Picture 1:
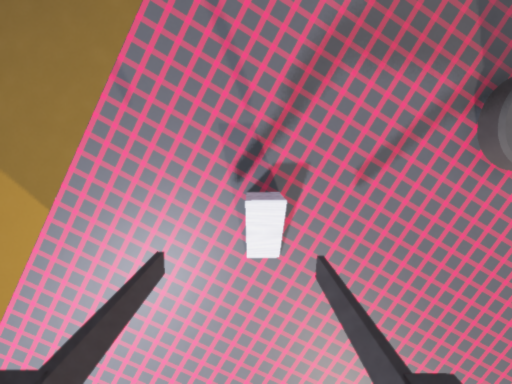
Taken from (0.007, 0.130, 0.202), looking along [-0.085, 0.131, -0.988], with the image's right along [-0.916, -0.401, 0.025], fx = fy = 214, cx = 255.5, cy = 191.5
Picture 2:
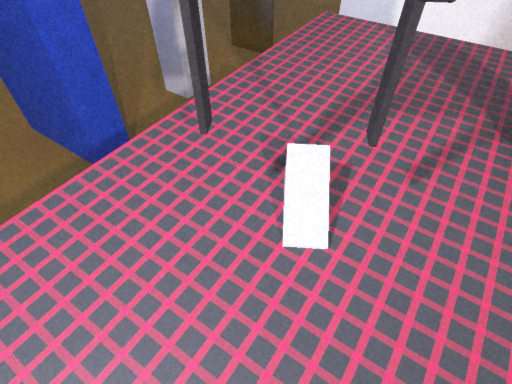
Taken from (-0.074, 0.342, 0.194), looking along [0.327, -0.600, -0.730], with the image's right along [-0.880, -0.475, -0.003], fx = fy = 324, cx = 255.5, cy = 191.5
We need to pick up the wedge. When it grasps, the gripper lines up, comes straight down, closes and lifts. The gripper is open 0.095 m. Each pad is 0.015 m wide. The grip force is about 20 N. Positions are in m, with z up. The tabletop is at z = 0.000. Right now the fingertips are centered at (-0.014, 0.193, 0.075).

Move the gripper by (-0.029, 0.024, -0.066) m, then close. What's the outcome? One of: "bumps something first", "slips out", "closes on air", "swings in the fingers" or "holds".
closes on air

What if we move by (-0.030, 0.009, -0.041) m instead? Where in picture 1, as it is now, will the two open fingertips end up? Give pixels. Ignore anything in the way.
(215, 260) and (328, 263)

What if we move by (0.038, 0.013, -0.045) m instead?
(137, 233) and (252, 236)

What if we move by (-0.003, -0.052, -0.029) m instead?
(209, 182) and (338, 187)
